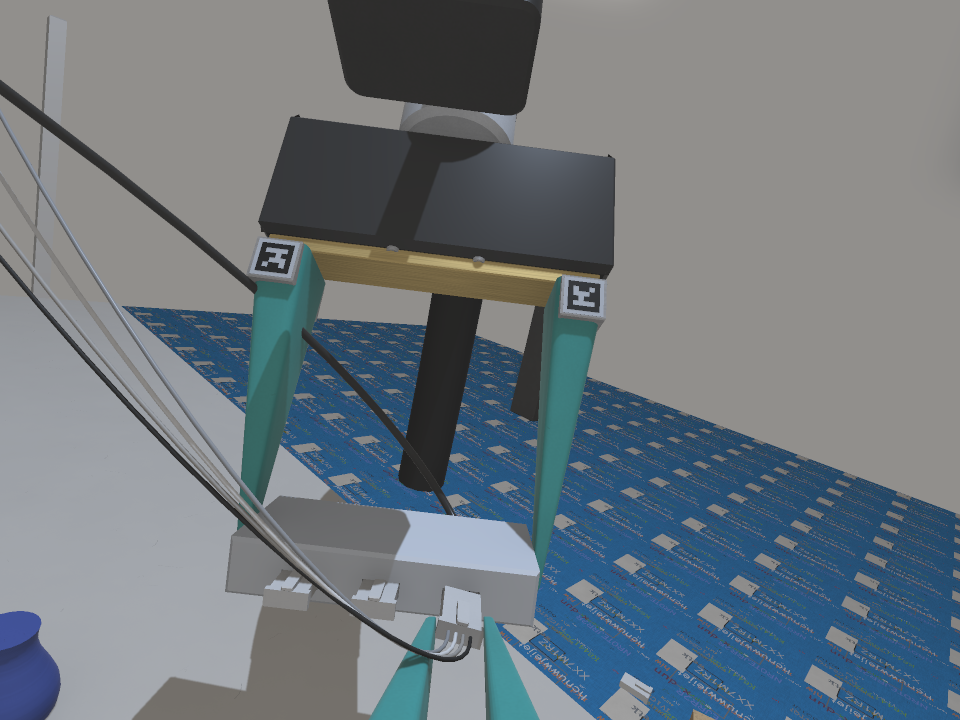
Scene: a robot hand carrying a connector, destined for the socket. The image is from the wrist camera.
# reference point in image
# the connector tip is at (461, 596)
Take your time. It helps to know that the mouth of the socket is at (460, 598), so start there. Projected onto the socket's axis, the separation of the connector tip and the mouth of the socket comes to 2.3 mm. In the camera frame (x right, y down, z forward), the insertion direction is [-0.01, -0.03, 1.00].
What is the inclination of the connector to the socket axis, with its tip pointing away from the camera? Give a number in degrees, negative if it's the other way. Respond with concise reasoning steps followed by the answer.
If it were straight, the connector would be seen about 27° from end-on
It's seen about 27° from end-on
Its back end leans 27 - 27 = 0°
=> 0
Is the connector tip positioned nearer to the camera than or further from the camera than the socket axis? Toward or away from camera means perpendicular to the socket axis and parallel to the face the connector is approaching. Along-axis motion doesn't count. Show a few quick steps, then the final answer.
Tip at (461, 596), socket at (460, 598)
Gap along the axis ≈ 2.3 mm
Pushed straight in, it lands at (461, 593)
Its miss has a component of 5.4 px nearer to the camera
Scale that way ≈ 3.23 px/mm
Offset = 5.4 / 3.23 = 1.7 mm
=> nearer
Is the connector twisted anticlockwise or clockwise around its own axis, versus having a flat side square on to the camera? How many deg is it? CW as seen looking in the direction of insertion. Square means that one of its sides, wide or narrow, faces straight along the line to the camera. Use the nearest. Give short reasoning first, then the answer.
Across its tip, its midline runs from (443, 592) to (478, 601)
Square to the camera, that would run from (442, 596) to (479, 597)
So it's rolled about 13° clockwise
=> clockwise, 13 degrees
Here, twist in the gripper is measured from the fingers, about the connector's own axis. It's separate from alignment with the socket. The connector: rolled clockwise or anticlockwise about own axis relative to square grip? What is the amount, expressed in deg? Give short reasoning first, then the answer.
Across its tip, its midline runs from (443, 592) to (478, 601)
Square in the fingers, that would run from (442, 596) to (479, 596)
So it's rolled about 15° clockwise
=> clockwise, 15 degrees
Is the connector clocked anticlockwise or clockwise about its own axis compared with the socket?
clockwise
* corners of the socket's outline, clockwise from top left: (442, 588), (480, 592), (478, 608), (440, 604)
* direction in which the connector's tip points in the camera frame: [-0.01, -0.03, 1.00]
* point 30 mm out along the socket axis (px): (457, 658)
